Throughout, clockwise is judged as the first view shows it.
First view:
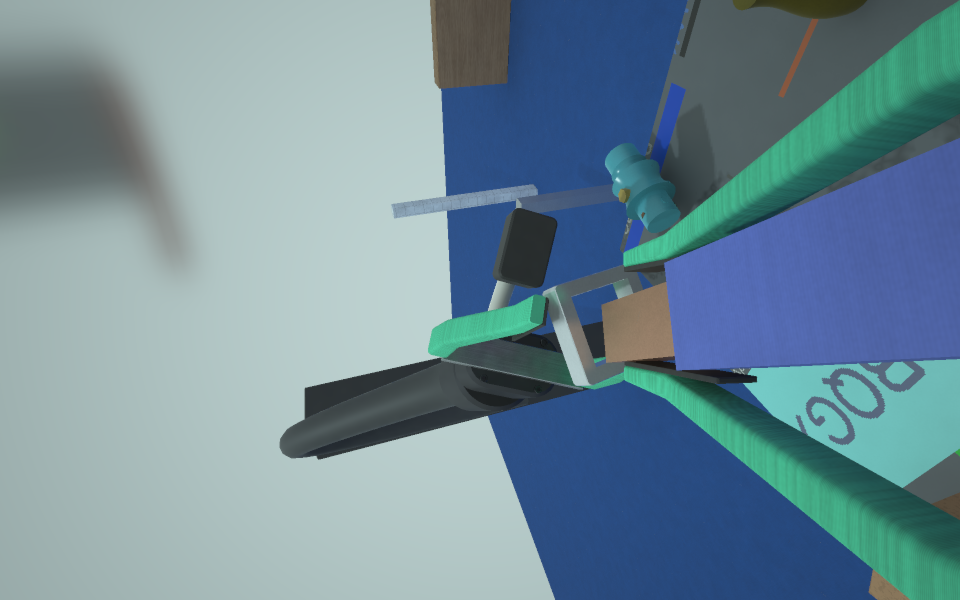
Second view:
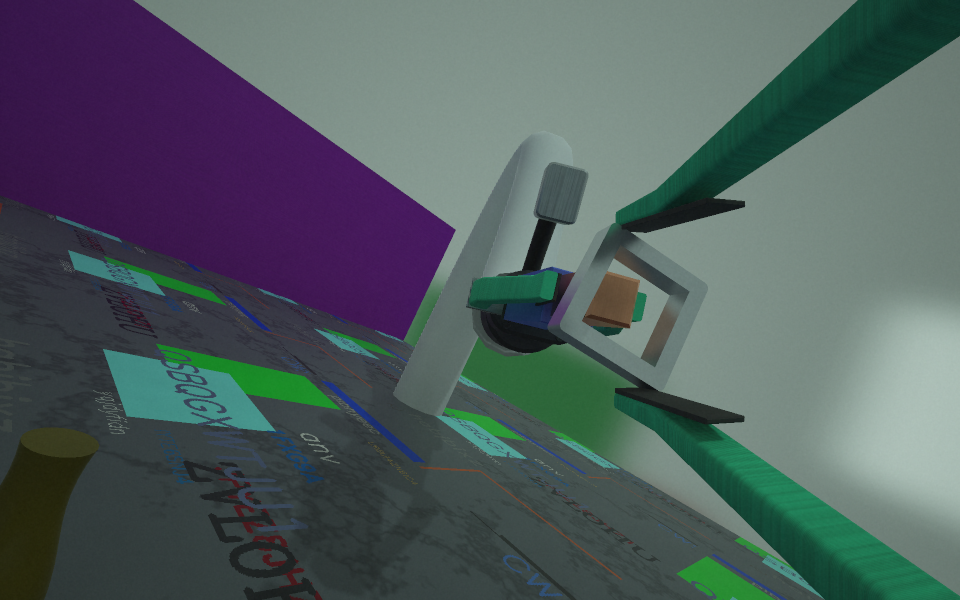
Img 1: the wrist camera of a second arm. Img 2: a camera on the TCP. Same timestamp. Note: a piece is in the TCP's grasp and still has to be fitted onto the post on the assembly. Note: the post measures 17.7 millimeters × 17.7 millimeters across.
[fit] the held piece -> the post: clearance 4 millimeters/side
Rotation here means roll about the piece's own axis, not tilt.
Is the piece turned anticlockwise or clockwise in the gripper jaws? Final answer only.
anticlockwise
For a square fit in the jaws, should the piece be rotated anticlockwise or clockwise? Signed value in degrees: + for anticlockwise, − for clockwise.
-31
